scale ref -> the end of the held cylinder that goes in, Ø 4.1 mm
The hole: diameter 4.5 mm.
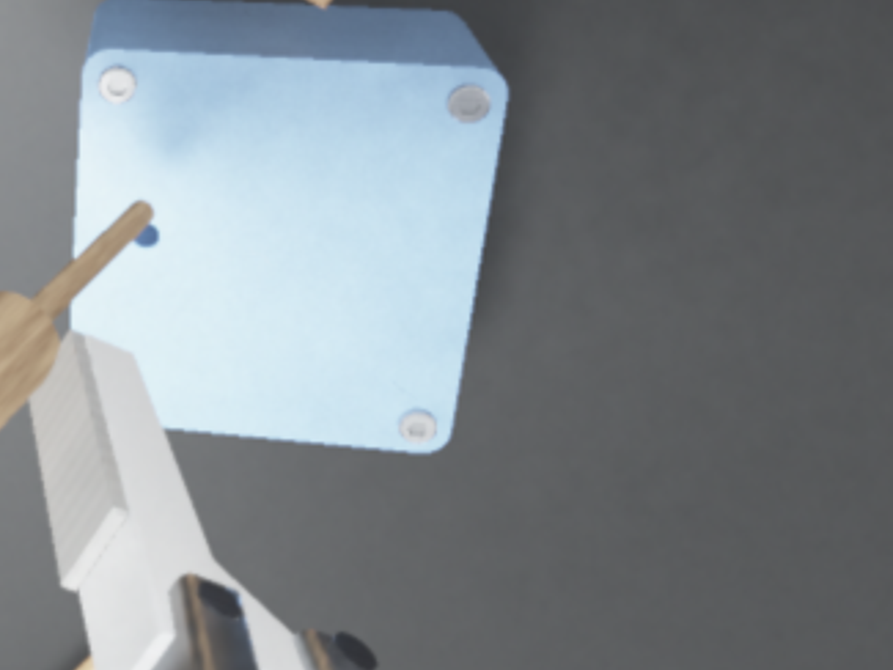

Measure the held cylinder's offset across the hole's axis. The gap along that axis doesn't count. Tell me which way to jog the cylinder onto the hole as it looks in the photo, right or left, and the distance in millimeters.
Right, 1 millimeter
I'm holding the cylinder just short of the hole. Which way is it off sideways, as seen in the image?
Left.
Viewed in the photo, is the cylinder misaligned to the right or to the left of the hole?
Left
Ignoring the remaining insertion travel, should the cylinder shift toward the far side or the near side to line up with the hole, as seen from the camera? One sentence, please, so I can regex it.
It should shift toward the far side.
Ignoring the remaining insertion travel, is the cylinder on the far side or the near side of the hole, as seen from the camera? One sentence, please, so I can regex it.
It is on the near side.
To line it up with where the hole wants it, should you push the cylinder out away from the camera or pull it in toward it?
Push out
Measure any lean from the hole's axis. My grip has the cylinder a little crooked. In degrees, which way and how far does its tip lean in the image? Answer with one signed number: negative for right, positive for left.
-21.2°
